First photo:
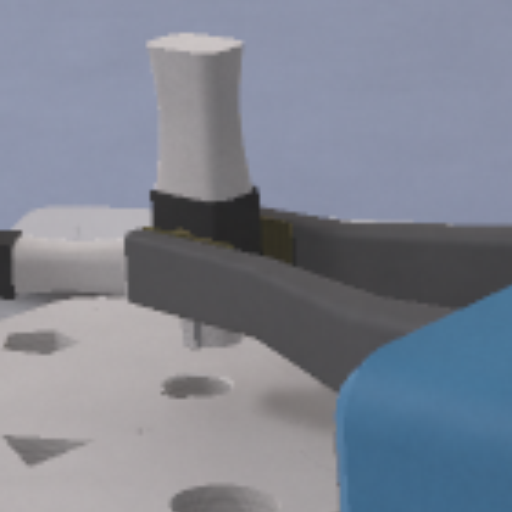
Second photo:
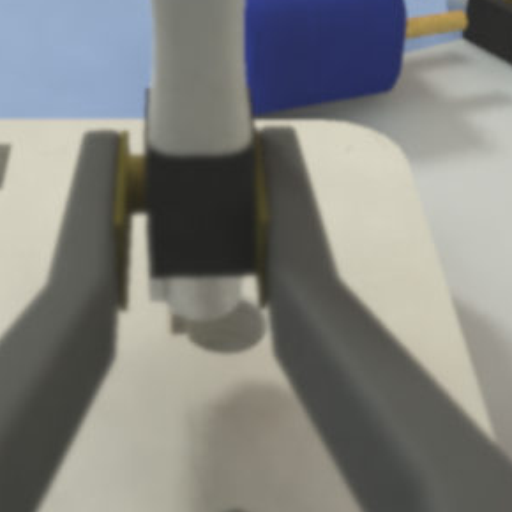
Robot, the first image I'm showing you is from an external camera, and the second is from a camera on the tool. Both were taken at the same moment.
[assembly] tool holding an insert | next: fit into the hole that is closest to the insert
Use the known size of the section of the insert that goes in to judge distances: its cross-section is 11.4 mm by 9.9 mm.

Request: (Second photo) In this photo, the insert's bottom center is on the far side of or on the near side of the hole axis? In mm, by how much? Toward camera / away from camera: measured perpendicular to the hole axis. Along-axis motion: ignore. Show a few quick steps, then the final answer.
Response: The second photo: bottom at [202, 294], hole at [225, 321]
The first photo: bottom at [213, 338], hole at [198, 384]
Let g be the gap along the axis, d the offset away from the second photo's camera, and s the offset to the right in the second photo
s ≈ -3.0 mm
In the second photo it looks 3.2 mm out along the axis: 0.75 g + 0.66 d + 0.01 s = 3.2
In the first photo it looks 2.9 mm across the axis (right is positive): -0.74 d + 0.67 s = 2.9
Solving: g = 10.1 mm, d = -6.6 mm
Answer: Near side, 6.6 mm

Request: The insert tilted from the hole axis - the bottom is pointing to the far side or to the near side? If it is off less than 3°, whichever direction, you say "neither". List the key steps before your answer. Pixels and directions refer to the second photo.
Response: If it were straight, the insert would be seen about 50° from end-on
It's seen about 49° from end-on
Its back end leans 50 - 49 = 1° to the near side, so its bottom points to the far side
Answer: neither
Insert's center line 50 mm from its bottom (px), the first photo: [194, 45]
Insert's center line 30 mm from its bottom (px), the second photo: [198, 84]
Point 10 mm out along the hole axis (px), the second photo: [227, 262]
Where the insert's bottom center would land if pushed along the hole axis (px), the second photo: [200, 356]
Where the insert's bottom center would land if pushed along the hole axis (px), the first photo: [216, 398]

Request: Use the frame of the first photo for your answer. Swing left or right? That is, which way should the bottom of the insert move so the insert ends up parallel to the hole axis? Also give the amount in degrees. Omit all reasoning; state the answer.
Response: Left, 1°
